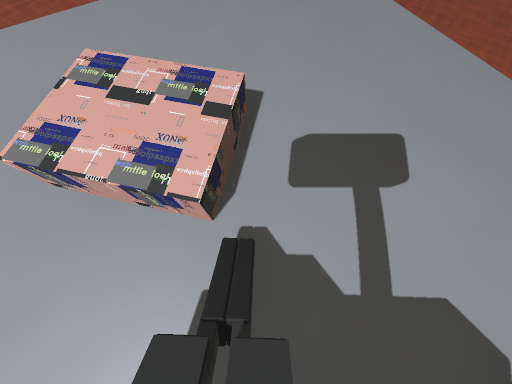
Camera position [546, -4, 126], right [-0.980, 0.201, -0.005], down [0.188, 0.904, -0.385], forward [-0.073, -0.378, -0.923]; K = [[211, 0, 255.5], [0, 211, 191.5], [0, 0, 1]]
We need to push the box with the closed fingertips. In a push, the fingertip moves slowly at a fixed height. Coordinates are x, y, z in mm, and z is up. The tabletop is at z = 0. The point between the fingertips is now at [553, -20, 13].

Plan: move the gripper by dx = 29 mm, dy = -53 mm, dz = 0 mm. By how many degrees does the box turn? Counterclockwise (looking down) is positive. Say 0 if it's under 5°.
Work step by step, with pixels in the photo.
The push goes from [238, 249] to [175, 170].
In the photo, it goes mostly up.
The center of mass is at [146, 130]. Projected to the push's height, it's at [148, 134].
The push's line passes through the center of mass.
Pushing up, through the center of mass, slides it with almost no turn.
Answer: 0
